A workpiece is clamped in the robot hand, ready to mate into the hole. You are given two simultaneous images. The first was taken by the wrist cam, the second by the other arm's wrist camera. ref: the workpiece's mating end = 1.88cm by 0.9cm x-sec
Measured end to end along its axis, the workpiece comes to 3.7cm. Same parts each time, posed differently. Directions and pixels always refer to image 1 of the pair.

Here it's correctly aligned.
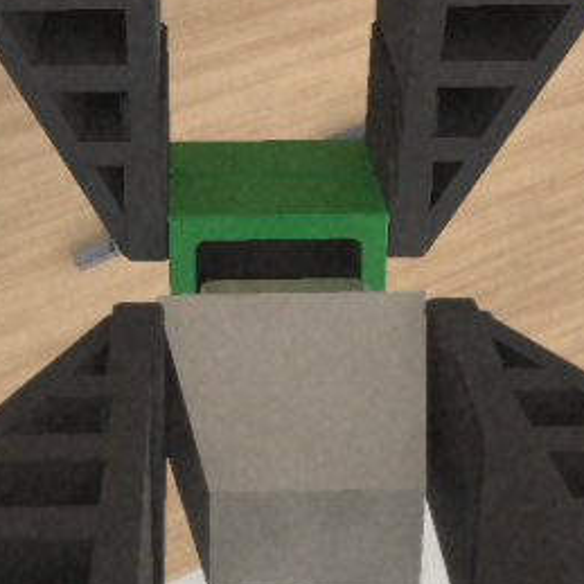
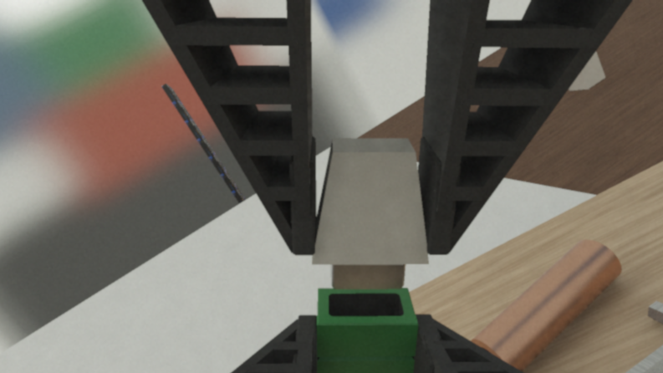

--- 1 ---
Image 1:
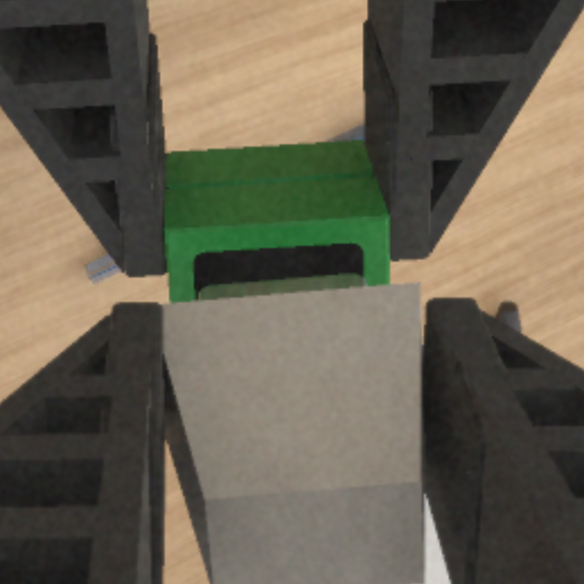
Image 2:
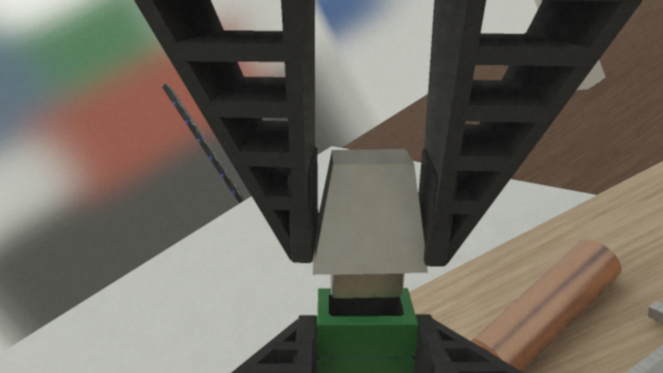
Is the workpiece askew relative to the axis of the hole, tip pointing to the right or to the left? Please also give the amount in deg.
0 degrees

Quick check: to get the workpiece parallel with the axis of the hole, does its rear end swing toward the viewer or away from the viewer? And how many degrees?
0 degrees

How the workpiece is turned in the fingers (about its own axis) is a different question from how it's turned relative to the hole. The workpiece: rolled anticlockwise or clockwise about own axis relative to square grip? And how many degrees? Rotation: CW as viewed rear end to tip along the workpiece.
anticlockwise, 5 degrees

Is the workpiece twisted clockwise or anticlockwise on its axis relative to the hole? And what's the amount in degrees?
anticlockwise, 1 degree

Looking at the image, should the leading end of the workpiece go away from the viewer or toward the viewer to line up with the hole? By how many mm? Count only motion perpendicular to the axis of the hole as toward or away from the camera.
toward, 0.5 mm

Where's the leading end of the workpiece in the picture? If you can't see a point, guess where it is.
(283, 312)

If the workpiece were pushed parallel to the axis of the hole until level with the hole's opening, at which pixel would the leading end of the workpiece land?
(280, 290)

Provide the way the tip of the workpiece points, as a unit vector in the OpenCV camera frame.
[-0.02, -0.31, 0.95]

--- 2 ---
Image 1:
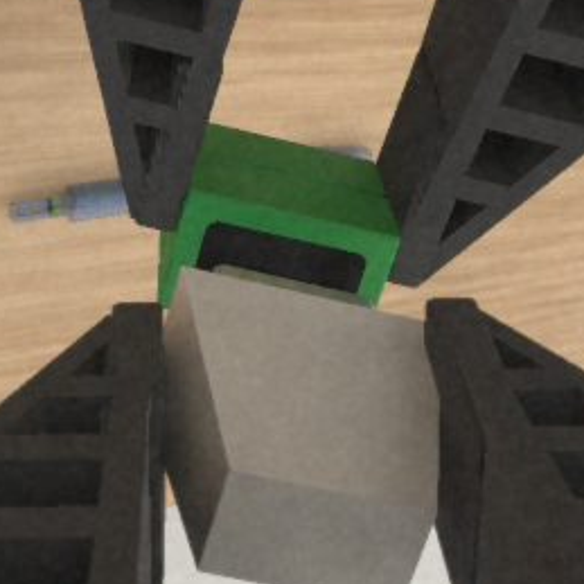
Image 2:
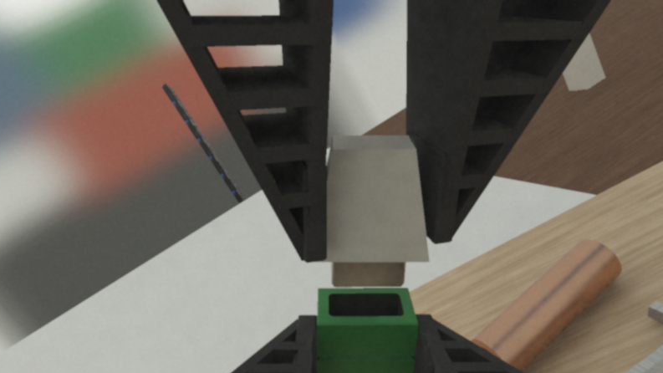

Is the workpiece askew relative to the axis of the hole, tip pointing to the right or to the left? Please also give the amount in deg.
0 degrees

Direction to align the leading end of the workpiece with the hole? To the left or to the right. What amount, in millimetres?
0.0 mm

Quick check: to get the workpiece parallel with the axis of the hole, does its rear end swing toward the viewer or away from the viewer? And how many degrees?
0 degrees

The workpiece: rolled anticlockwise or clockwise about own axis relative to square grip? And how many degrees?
clockwise, 15 degrees

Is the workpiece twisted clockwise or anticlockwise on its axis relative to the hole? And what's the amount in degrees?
0 degrees

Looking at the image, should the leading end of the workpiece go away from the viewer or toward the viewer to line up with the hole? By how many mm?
0.0 mm

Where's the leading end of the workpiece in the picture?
(283, 312)

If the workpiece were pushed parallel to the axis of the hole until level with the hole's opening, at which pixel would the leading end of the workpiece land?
(277, 274)

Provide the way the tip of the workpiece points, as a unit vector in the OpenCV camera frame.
[-0.02, -0.31, 0.95]

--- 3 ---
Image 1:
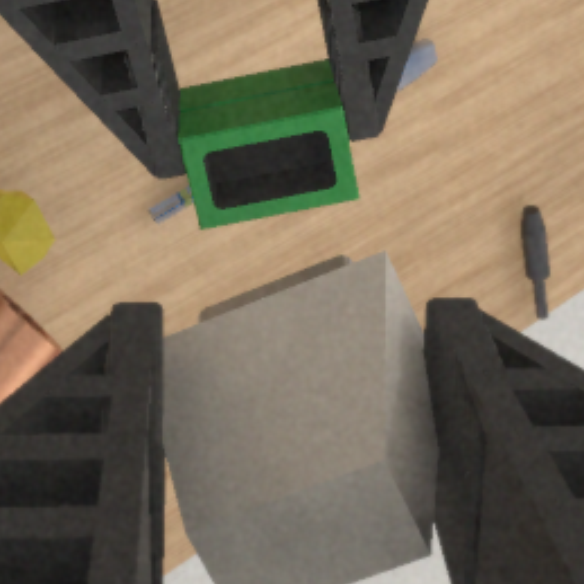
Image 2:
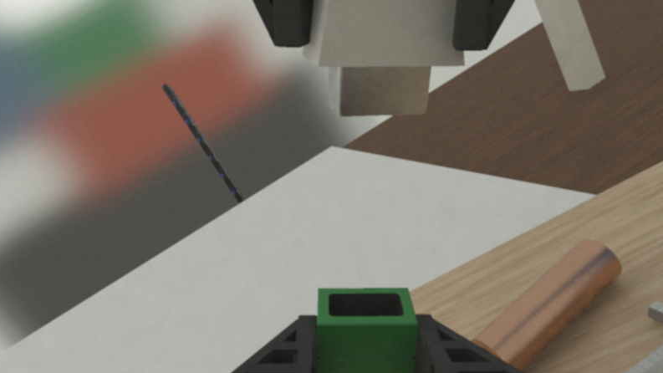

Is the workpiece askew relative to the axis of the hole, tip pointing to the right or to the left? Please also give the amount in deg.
right, 1 degree

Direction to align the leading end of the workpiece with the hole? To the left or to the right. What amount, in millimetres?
right, 0.3 mm

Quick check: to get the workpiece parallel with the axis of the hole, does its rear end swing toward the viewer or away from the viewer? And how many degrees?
0 degrees

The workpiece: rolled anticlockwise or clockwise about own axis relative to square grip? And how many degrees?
anticlockwise, 24 degrees

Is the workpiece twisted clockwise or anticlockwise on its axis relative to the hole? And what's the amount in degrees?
anticlockwise, 13 degrees

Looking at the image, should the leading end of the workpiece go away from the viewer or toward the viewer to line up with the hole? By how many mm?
away, 7.8 mm

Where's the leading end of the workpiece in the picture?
(286, 312)

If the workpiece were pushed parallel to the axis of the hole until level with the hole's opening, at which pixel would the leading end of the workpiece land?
(262, 125)

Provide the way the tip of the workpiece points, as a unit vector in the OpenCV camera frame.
[0.01, -0.32, 0.95]
